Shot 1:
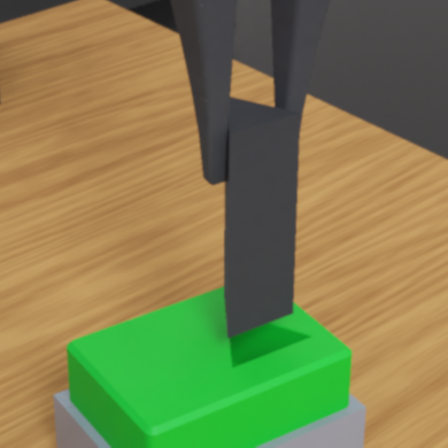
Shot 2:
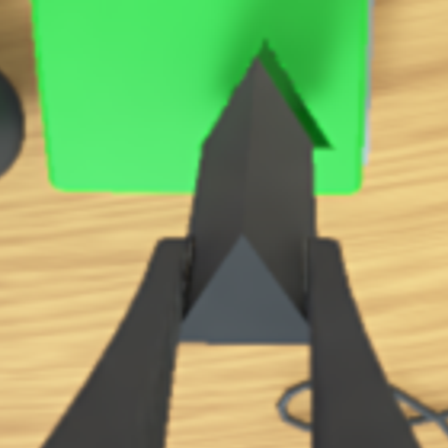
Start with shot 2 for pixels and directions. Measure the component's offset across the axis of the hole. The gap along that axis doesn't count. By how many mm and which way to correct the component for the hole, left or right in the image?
2.1 mm right
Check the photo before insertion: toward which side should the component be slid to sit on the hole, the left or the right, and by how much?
The right, 2.1 mm
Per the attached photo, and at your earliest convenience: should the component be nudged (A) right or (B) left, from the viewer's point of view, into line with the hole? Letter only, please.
A
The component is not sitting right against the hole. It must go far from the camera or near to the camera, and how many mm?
Far from the camera, by 3.1 mm.
